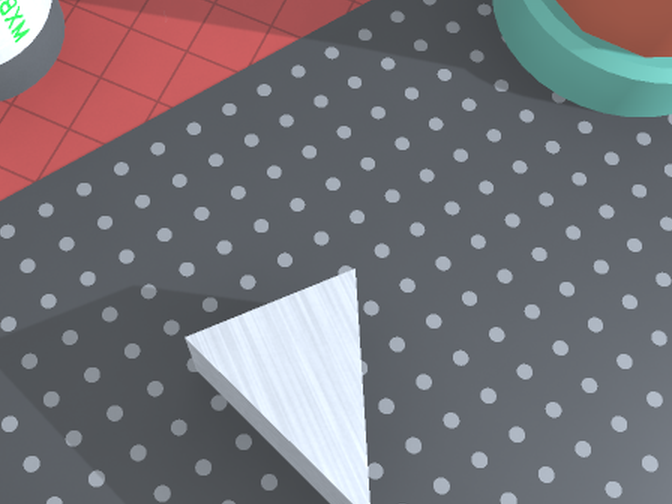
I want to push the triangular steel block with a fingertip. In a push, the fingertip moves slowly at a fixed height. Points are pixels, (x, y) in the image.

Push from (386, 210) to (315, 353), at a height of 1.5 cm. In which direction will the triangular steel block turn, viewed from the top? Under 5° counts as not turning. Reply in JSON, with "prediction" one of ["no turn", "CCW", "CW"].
{"prediction": "no turn"}
